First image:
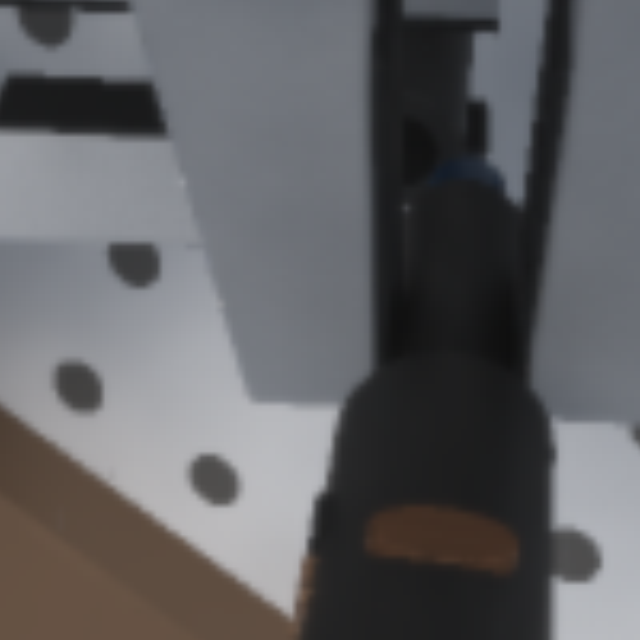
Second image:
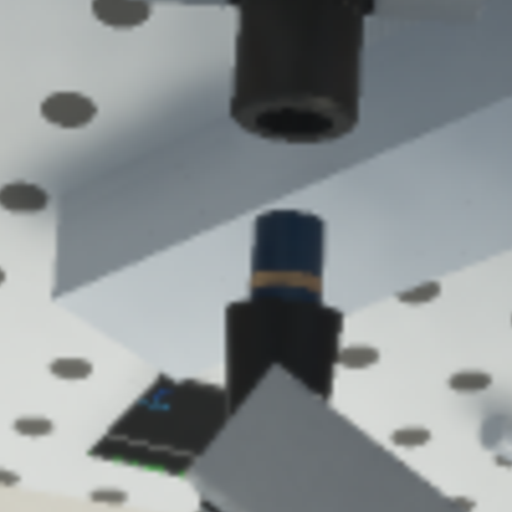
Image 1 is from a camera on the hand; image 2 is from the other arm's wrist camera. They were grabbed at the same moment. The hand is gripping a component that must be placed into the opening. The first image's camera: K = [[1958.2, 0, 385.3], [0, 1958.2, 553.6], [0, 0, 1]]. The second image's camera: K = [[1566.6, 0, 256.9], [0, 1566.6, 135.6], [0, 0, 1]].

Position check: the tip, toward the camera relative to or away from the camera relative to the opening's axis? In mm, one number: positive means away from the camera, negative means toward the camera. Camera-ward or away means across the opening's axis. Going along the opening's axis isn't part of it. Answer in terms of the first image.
-1
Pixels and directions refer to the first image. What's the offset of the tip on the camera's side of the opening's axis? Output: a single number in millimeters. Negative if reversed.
1
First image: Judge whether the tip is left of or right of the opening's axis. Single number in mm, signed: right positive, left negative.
5
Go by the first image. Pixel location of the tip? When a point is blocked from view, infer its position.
(467, 190)
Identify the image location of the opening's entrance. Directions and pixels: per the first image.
(399, 152)
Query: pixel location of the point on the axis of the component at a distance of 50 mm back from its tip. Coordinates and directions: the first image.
(428, 619)
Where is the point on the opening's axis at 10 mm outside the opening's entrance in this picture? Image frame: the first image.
(389, 212)
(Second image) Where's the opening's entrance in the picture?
(293, 122)
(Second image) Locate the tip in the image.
(290, 220)
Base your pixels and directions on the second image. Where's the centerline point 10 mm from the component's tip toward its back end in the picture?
(282, 347)
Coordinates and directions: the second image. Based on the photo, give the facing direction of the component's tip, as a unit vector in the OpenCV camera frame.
[0.07, -0.94, 0.34]
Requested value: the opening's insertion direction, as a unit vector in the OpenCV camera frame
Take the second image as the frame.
[0.07, -0.94, 0.34]
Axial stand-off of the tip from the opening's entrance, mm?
6 mm
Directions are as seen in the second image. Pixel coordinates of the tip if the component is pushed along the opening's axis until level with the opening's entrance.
(295, 147)
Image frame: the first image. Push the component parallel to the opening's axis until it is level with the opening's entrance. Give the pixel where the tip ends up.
(471, 154)
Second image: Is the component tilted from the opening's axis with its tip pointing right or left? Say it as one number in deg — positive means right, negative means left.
0
